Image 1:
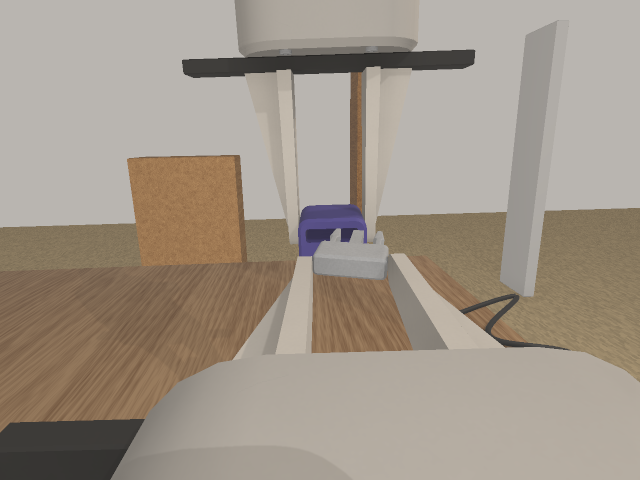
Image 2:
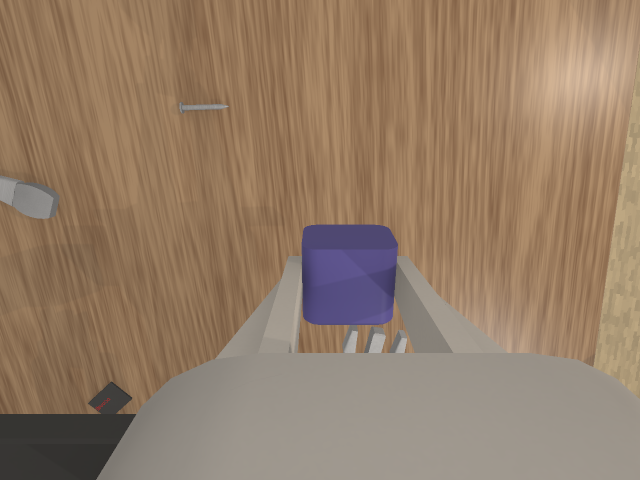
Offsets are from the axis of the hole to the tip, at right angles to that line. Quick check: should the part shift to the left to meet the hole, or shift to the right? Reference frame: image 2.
It should shift to the left.

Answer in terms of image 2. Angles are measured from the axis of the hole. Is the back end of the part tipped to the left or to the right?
left

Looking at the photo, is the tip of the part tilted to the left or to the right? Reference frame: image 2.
To the right.
